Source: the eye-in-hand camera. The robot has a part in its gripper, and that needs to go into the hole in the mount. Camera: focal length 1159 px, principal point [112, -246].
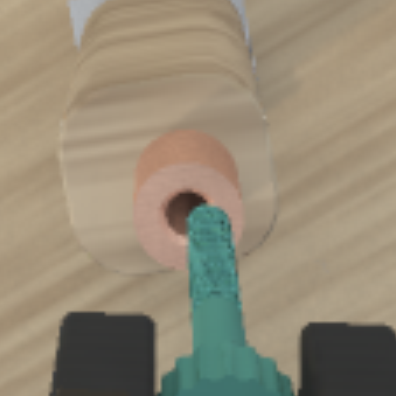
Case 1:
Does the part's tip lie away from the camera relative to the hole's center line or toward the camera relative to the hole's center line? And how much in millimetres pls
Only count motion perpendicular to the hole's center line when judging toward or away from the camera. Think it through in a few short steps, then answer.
Tip at [208, 225], hole at [188, 216]
Gap along the axis ≈ 8.8 mm
Pushed straight in, it lands at [206, 196]
Its miss has a component of 19.7 px toward the camera
Scale that way ≈ 6.99 px/mm
Offset = 19.7 / 6.99 = 2.8 mm
Final answer: 2.8 mm toward
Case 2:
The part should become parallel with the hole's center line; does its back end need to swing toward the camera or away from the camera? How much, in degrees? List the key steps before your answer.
Tip at [208, 225]
30 mm back along its center line: [220, 355]
If it were straight, that would be at [220, 355]
The difference has a component of 0.0 px away from the camera
At about 9.13 px/mm, that's 0.0 / 9.13 = 0.0 mm
Its back end leans asin(0.0 / 30) = 0° that way
Final answer: 0 degrees
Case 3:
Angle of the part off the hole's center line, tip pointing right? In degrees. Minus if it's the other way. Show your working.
Tip at [208, 225]
30 mm back along its center line: [220, 355]
If it were straight, that would be at [220, 355]
The difference has a component of 0.0 px right
At about 9.41 px/mm, that's 0.0 / 9.41 = 0.0 mm
Its back end leans asin(0.0 / 30) = 0° that way
Final answer: 0
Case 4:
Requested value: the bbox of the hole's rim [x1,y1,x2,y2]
[165, 194, 211, 239]
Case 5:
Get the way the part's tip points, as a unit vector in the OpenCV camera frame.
[0.04, -0.06, 1.00]
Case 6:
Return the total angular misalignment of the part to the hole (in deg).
0
